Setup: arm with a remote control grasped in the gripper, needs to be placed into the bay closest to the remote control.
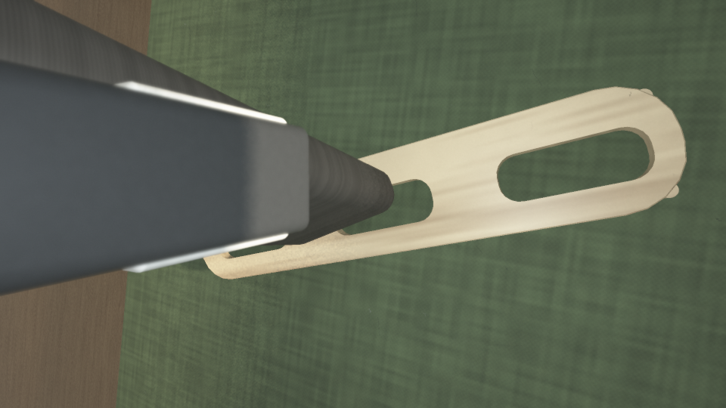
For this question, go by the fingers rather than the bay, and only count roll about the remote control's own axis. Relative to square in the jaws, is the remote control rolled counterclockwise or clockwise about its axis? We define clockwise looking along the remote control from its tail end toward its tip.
counterclockwise
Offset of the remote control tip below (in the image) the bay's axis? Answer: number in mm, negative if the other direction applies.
+0.1
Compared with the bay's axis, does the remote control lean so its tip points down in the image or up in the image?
down
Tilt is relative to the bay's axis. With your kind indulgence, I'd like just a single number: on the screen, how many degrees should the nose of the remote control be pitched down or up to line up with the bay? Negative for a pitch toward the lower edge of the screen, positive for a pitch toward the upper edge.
+5°
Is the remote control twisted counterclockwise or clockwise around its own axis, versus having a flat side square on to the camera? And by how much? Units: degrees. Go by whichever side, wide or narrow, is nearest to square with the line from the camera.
counterclockwise, 29°
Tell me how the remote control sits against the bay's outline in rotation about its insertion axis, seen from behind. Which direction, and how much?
Counterclockwise, 9 degrees
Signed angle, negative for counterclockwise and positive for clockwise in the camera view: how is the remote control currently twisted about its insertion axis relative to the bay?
-9°
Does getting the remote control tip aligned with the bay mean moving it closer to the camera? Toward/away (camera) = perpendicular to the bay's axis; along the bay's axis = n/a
yes
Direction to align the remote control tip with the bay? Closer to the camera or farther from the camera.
closer
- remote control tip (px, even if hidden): x=337, y=208
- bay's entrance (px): x=378, y=208
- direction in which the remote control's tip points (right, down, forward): [0.41, 0.09, 0.91]
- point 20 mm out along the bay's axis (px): x=358, y=208
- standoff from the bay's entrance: 29.3 mm
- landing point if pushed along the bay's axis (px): x=370, y=208
